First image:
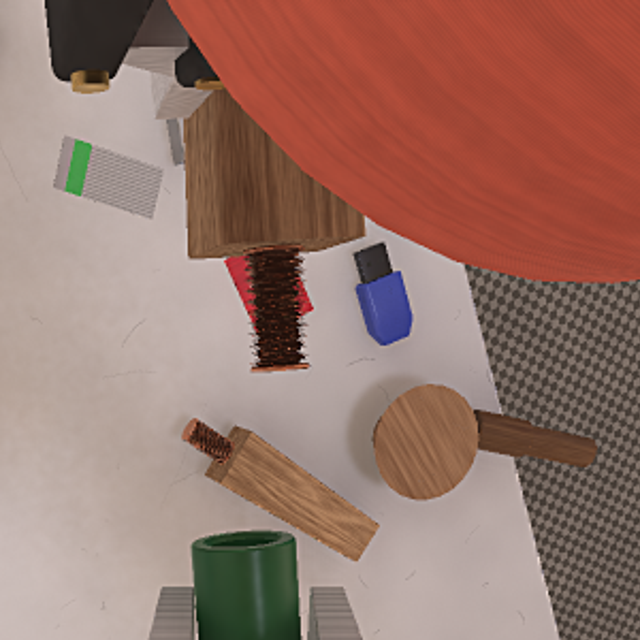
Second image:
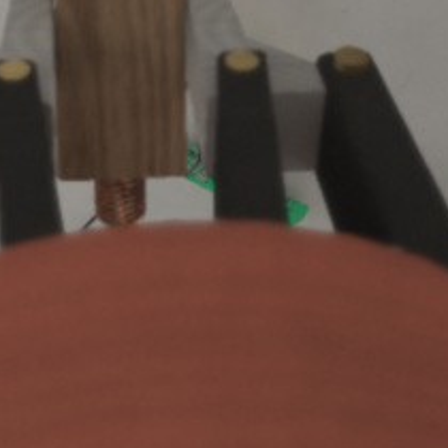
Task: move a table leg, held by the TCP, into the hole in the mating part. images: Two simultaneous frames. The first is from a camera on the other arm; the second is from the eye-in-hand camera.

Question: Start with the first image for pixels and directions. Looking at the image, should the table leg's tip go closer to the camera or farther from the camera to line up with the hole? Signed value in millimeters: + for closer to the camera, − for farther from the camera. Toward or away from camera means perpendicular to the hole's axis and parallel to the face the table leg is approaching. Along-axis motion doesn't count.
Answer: 7.2
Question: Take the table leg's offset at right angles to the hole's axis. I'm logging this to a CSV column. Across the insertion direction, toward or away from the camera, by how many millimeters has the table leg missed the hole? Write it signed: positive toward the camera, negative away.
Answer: -7.2
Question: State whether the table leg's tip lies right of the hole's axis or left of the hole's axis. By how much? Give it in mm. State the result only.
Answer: Right, 7.7 mm
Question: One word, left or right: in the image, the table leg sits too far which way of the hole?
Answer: right
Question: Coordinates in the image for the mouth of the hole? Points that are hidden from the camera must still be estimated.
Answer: [242, 539]
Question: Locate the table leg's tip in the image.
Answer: [280, 370]
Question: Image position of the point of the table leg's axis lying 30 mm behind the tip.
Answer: [268, 168]
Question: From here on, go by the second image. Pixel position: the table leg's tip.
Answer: [120, 211]
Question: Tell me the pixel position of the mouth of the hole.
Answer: [76, 324]
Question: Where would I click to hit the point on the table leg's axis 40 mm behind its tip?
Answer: [117, 38]
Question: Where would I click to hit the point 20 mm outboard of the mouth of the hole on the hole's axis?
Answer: [72, 253]
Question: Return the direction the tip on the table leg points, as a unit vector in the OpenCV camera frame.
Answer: [0.03, 0.83, 0.55]
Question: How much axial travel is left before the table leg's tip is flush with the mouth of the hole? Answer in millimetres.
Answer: 25.7 mm
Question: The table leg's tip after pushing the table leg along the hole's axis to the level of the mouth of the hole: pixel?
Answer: [121, 303]
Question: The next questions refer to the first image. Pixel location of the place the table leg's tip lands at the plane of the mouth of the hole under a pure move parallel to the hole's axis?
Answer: [289, 528]
